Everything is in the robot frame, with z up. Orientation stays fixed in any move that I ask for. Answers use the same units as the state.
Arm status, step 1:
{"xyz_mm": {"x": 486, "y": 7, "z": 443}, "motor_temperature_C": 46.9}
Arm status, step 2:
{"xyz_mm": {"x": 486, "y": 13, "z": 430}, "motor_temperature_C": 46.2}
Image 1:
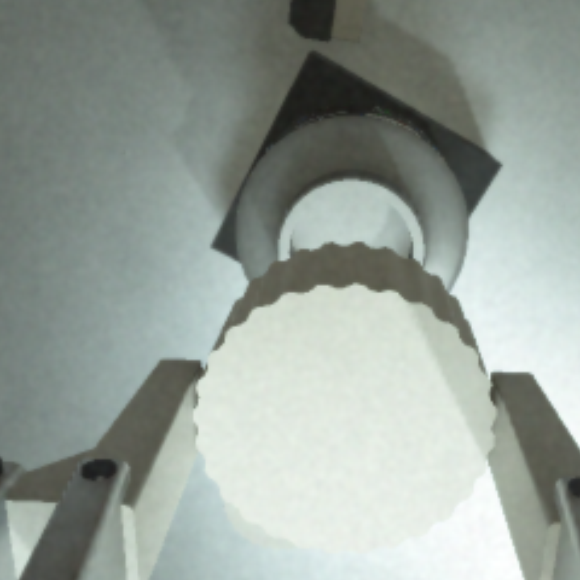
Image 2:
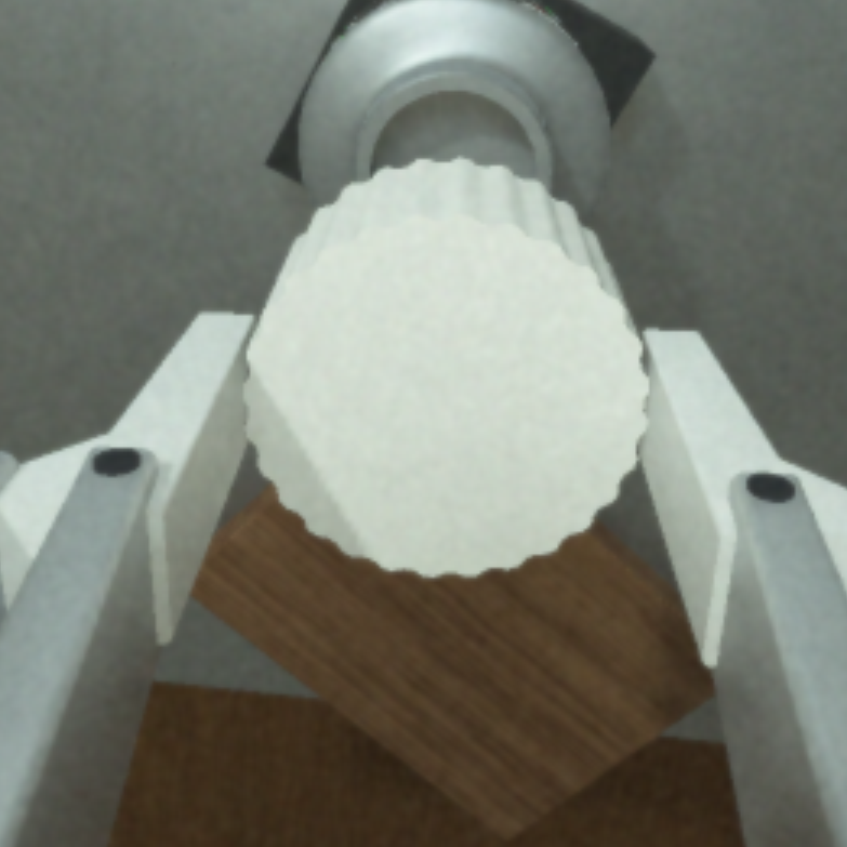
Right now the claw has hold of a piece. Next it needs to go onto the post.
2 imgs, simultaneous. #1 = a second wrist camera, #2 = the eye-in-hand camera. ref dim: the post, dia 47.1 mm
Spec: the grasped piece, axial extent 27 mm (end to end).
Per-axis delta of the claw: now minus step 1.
{"x": 0, "y": 6, "z": -13}

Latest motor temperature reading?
46.2 C
